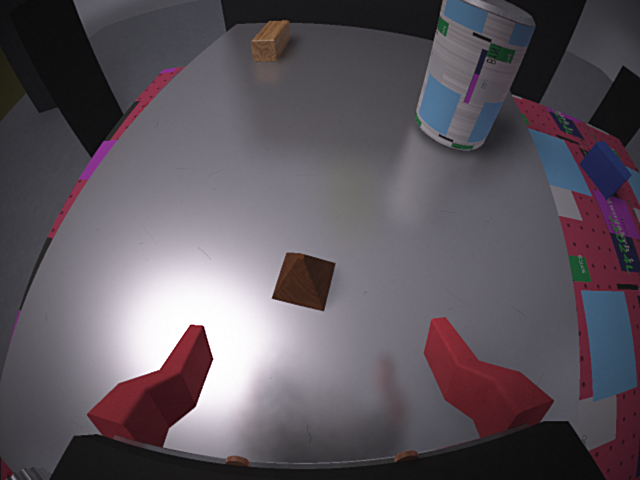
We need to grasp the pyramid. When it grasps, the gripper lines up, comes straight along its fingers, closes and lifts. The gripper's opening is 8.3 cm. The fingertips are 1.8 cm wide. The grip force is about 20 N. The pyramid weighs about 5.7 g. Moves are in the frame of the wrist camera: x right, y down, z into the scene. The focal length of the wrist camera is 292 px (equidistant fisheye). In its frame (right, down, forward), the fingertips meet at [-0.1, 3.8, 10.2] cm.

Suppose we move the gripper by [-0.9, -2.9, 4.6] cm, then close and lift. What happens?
It's held firmly, and lifts cleanly.
